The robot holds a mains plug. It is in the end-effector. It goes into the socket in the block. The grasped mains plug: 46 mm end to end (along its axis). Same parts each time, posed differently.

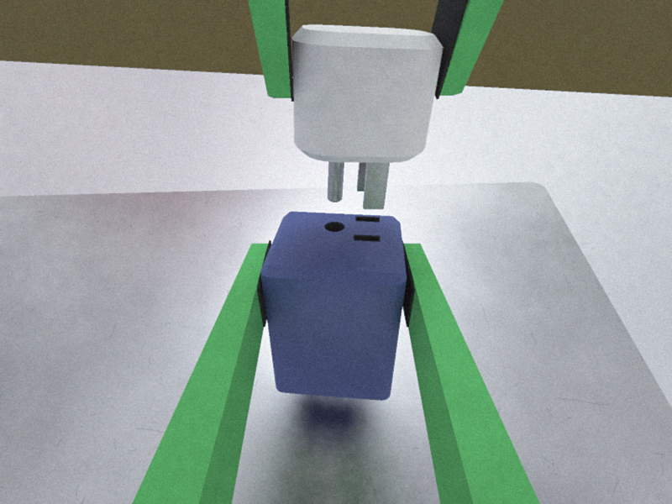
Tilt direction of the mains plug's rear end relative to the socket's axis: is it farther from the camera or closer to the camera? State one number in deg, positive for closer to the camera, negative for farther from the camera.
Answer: 0
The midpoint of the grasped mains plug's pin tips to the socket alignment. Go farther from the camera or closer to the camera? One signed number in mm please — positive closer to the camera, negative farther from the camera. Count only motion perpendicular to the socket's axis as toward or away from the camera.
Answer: -3
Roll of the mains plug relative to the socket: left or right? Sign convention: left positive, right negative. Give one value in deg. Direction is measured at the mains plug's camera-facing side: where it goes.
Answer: -11
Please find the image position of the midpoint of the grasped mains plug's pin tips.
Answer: [353, 199]
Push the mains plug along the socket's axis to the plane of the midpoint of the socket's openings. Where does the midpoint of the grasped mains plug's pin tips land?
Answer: [352, 232]
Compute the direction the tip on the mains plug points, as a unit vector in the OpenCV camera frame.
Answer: [-0.05, 0.83, 0.55]

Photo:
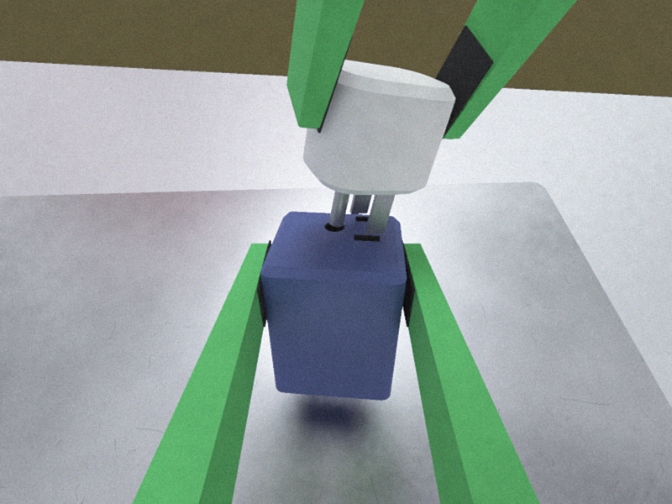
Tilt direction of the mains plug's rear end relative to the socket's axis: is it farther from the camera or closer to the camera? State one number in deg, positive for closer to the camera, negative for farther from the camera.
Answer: -1
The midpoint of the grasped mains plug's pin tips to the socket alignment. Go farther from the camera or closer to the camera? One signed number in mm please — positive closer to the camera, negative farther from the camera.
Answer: -2
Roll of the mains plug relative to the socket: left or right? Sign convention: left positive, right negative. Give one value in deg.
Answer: -27
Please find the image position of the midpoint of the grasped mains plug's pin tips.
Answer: [352, 223]
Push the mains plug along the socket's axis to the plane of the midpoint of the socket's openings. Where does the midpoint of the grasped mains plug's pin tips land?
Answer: [352, 230]
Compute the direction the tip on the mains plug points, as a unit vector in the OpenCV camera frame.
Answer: [-0.18, 0.82, 0.55]

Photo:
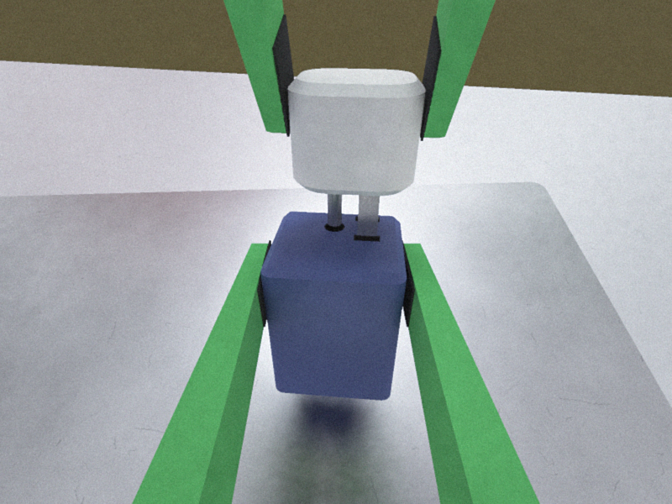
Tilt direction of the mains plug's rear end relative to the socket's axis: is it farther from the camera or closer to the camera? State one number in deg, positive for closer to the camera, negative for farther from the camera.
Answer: 0
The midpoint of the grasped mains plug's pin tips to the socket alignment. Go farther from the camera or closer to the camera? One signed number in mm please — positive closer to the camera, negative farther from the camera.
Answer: 0
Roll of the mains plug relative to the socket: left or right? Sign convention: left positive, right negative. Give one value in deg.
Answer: 0
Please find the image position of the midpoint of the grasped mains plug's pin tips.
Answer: [352, 224]
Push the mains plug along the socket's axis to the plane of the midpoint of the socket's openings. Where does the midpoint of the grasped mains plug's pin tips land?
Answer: [351, 227]
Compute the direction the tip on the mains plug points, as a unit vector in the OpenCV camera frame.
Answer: [-0.01, 0.83, 0.56]

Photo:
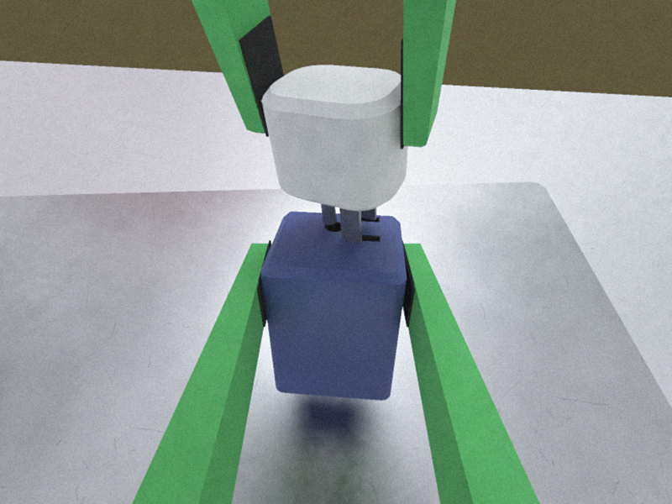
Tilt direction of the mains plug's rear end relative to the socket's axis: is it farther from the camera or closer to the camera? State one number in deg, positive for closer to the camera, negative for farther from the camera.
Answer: 9
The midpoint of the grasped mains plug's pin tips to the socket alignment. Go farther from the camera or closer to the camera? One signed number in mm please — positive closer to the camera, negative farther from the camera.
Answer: -1
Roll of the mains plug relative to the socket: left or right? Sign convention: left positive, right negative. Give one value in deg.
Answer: 21
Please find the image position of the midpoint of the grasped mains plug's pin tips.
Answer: [345, 225]
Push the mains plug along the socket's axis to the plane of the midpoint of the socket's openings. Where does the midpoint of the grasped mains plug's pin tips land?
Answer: [345, 229]
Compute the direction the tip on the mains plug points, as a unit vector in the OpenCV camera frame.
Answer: [0.07, 0.73, 0.68]

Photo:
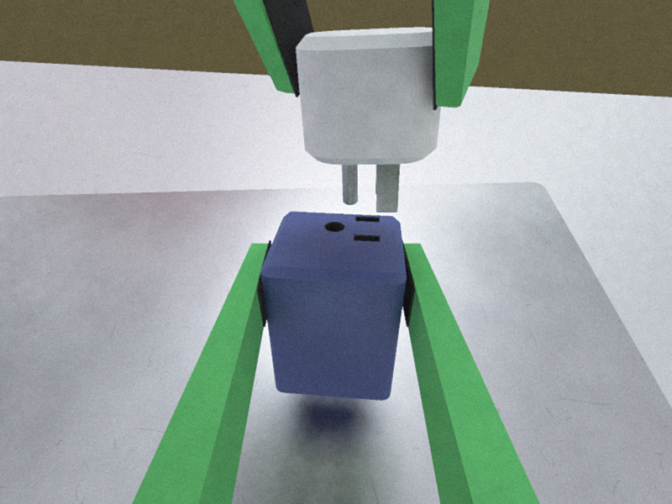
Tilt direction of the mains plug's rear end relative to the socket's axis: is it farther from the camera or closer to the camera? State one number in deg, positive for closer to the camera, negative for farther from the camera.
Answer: -1
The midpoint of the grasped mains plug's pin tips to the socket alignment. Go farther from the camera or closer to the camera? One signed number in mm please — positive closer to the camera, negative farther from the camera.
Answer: -4
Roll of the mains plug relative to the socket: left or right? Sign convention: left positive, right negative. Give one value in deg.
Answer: -1
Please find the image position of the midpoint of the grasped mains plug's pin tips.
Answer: [369, 202]
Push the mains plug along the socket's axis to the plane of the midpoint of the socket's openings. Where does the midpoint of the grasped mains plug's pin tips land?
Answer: [367, 234]
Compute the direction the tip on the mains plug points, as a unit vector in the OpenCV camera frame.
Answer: [0.04, 0.84, 0.54]
